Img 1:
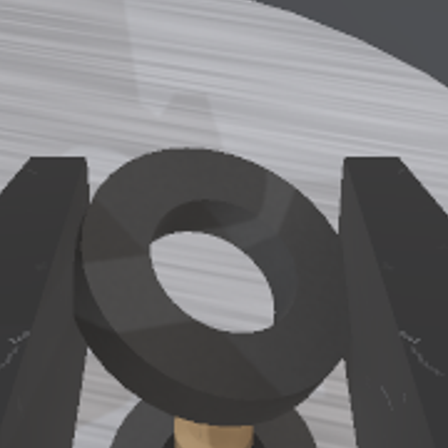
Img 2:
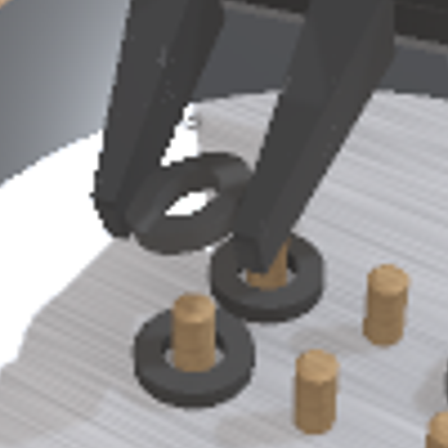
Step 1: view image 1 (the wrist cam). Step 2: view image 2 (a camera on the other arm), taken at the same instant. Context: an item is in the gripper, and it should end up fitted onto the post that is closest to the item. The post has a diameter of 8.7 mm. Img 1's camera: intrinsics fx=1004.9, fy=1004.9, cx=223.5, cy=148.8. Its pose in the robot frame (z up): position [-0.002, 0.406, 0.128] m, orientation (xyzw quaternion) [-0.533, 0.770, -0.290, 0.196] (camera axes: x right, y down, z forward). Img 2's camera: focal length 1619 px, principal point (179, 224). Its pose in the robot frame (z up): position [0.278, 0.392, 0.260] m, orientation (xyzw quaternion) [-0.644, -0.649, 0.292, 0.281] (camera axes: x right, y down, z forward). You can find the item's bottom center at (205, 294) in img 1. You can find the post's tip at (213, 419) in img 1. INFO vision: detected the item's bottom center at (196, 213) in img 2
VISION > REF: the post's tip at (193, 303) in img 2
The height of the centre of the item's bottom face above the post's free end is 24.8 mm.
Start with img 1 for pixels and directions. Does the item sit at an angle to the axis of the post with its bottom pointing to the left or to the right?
Left

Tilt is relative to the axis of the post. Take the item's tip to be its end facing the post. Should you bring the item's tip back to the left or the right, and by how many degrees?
The right, 21°
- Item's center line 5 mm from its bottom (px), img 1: (224, 264)
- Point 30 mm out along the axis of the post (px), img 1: (213, 261)
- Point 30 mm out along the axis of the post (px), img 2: (192, 191)
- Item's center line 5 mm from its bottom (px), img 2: (187, 192)
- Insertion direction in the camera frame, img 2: [0.01, 0.74, 0.67]
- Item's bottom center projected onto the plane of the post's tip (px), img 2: (196, 303)
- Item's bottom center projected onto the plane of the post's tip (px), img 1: (206, 419)

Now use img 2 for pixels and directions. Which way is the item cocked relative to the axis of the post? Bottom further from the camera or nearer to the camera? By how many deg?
7 degrees nearer

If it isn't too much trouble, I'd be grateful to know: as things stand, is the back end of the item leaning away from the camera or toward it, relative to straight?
Away

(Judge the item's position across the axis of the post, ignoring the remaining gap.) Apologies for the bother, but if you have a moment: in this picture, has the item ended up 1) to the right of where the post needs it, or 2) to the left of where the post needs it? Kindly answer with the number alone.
1
